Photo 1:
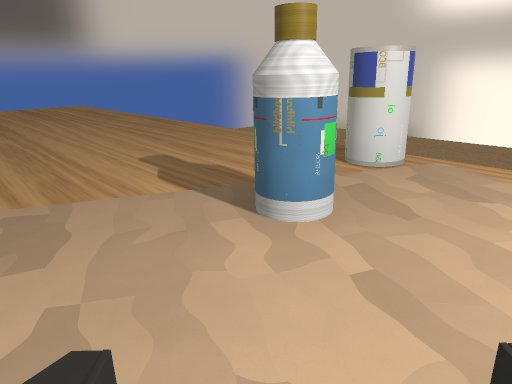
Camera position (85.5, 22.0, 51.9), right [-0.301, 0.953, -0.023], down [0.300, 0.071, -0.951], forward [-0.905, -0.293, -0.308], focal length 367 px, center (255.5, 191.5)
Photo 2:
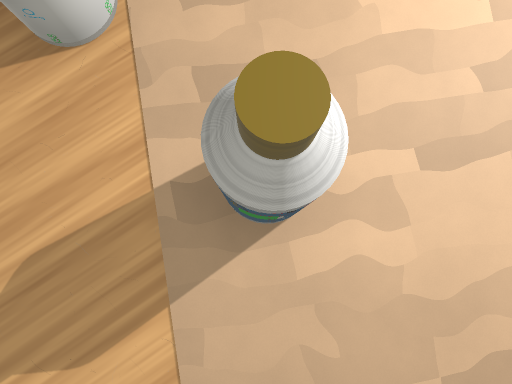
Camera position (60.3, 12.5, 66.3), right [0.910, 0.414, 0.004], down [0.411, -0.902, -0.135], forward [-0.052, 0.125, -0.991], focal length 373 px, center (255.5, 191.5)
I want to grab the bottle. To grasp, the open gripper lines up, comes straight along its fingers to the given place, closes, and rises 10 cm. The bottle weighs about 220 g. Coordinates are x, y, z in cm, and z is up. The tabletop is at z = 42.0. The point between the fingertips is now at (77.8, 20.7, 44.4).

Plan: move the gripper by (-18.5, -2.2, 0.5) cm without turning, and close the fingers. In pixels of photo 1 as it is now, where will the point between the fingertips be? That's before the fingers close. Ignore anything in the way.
(320, 172)

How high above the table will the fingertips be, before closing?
2.9 cm

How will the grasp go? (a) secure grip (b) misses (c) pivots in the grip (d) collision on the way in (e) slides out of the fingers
a
